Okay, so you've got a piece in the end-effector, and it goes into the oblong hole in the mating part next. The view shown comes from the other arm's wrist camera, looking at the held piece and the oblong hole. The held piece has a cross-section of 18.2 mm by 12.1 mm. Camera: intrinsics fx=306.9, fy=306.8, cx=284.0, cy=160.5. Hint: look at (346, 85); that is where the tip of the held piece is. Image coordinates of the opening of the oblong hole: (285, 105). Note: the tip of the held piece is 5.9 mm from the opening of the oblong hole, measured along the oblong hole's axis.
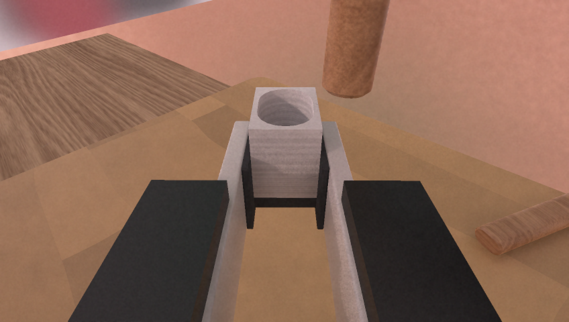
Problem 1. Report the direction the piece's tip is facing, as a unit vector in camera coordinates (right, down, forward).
[-0.03, 0.82, 0.58]

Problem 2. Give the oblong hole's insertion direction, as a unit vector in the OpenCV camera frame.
[0.00, 0.79, 0.61]

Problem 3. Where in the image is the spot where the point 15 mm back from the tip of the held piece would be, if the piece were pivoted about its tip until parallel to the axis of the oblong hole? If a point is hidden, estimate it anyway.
(354, 21)

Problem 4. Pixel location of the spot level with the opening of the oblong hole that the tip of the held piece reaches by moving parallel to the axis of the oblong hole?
(343, 106)

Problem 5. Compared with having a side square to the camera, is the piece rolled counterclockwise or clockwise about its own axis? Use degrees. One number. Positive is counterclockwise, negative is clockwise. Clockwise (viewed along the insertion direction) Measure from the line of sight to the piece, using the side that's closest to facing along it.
1

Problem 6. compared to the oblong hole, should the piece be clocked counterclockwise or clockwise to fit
counterclockwise

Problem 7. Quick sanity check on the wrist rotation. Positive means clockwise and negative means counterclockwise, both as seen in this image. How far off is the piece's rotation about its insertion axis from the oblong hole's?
12°

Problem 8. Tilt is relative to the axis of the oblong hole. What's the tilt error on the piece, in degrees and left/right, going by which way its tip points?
2° left

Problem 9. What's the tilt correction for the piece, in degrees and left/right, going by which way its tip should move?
2° right

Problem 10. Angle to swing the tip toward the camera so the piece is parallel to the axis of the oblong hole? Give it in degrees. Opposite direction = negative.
-2

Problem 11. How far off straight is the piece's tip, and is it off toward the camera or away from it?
2°, toward the camera
